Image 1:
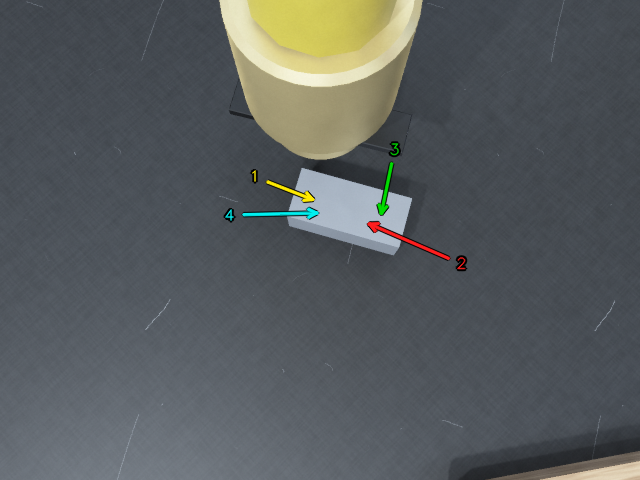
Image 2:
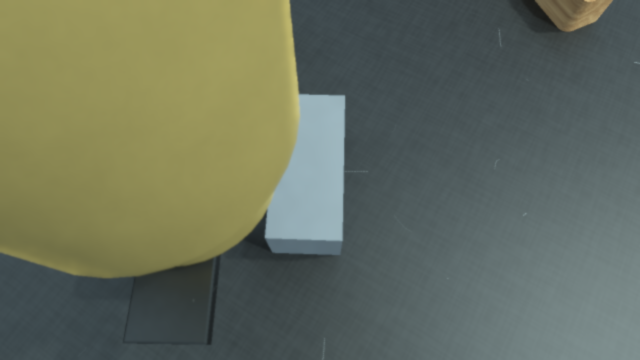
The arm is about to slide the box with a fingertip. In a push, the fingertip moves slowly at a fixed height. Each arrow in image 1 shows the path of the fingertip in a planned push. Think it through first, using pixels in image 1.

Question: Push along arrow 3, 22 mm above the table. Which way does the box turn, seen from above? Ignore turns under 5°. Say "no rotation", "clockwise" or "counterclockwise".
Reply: Center of mass: (348, 212)
Path: (391, 163) to (381, 213)
Looking along the push, its line passes 19 mm left of the center of mass.
Pushing on the left turns it clockwise.
Answer: clockwise
